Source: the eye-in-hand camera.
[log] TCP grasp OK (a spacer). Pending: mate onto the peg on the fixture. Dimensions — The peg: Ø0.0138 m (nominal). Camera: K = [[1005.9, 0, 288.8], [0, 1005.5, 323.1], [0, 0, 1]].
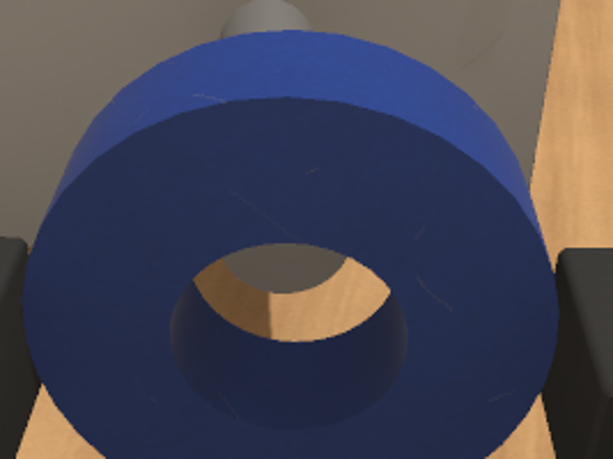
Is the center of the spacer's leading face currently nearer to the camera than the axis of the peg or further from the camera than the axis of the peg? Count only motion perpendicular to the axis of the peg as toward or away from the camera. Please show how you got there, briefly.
Leading end at [293, 258], peg at [285, 239]
Gap along the axis ≈ 2.4 mm
Pushed straight on, it lands at [292, 245]
Its miss has a component of 6.8 px further from the camera
Scale that way ≈ 8.19 px/mm
Offset = 6.8 / 8.19 = 0.8 mm
So: Further
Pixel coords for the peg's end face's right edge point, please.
[352, 232]
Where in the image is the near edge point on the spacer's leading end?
[271, 29]
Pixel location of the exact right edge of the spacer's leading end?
[533, 246]
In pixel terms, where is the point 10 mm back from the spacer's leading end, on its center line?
[290, 318]
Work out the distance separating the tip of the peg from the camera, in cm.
10.3 cm
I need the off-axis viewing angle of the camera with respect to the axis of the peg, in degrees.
33
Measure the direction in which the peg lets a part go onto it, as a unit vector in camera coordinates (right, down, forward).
[-0.06, -0.61, 0.79]
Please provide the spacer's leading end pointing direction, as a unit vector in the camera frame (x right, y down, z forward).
[0.04, -0.61, 0.79]
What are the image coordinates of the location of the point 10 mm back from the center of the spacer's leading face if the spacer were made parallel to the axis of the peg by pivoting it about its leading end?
[300, 318]
